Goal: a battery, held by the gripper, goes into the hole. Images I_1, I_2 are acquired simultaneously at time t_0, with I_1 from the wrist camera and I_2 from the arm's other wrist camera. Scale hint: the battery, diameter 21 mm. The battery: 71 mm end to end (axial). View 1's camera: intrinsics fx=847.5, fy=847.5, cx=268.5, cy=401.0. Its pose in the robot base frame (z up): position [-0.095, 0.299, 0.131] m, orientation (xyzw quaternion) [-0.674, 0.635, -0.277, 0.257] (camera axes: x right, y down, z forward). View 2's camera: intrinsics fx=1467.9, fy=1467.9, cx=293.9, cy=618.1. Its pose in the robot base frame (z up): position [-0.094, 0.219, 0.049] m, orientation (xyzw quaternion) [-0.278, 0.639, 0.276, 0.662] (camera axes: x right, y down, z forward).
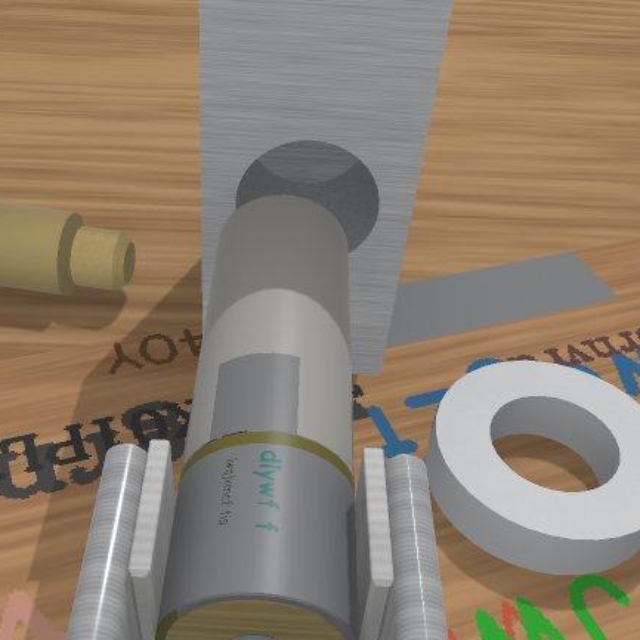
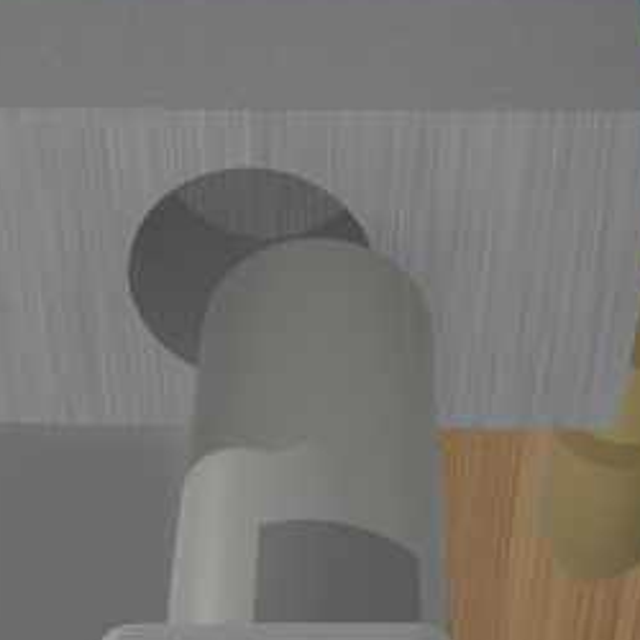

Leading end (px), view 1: (282, 250)
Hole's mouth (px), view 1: (307, 206)
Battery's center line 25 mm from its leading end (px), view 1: (275, 355)
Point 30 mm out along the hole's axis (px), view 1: (305, 330)
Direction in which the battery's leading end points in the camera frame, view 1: [0.05, -0.71, 0.70]
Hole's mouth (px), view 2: (252, 281)
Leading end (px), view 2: (318, 336)
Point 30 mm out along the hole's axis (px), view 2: (232, 498)
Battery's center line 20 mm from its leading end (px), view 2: (313, 480)
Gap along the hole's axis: 3.6 mm
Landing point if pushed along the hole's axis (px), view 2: (318, 313)
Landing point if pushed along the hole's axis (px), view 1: (283, 237)

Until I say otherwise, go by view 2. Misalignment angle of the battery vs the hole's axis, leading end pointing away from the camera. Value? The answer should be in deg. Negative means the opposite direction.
-1

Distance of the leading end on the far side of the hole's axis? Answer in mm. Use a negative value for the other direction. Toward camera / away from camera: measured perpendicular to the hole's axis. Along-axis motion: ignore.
3.0

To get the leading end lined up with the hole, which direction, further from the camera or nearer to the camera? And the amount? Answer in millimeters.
3.0 mm nearer

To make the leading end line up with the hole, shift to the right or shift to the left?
Left

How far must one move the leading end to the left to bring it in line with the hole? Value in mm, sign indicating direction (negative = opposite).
6.3
